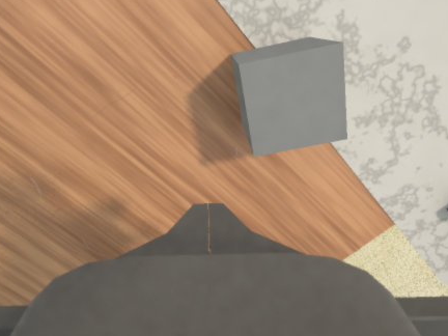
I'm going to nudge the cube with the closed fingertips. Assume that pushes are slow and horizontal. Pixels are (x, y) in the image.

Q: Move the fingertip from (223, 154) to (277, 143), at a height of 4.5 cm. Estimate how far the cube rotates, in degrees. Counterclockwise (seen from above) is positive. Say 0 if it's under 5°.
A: 25
